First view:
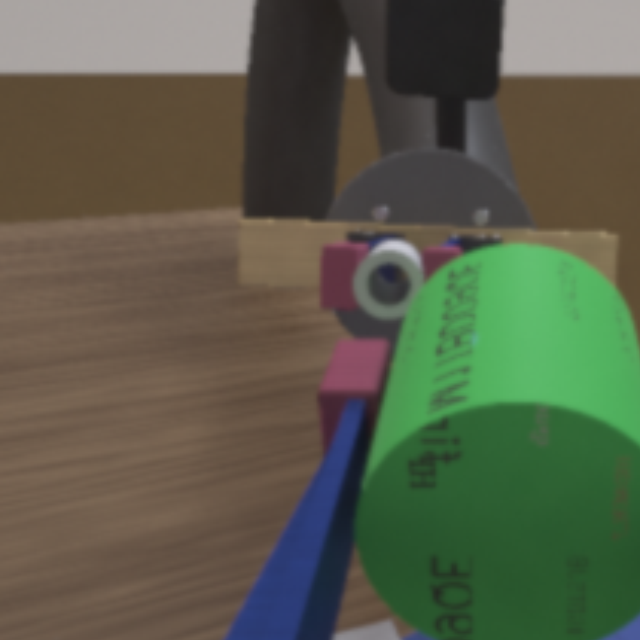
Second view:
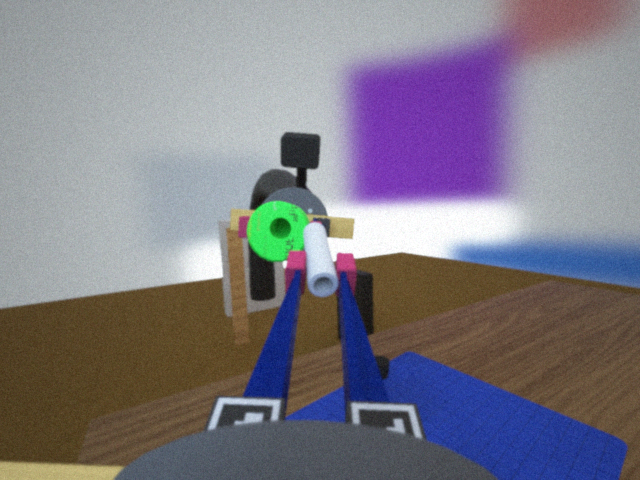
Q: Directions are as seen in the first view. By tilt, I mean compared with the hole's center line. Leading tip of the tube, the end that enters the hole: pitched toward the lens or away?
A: Toward the lens
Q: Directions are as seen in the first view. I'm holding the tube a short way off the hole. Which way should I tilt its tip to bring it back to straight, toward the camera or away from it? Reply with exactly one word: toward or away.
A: away
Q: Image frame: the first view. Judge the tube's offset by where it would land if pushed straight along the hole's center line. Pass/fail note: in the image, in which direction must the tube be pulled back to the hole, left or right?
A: Right
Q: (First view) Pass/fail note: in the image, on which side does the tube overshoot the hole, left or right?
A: Left
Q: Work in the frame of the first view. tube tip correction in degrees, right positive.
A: -3
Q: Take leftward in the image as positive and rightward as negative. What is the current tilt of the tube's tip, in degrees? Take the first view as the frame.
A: -3°
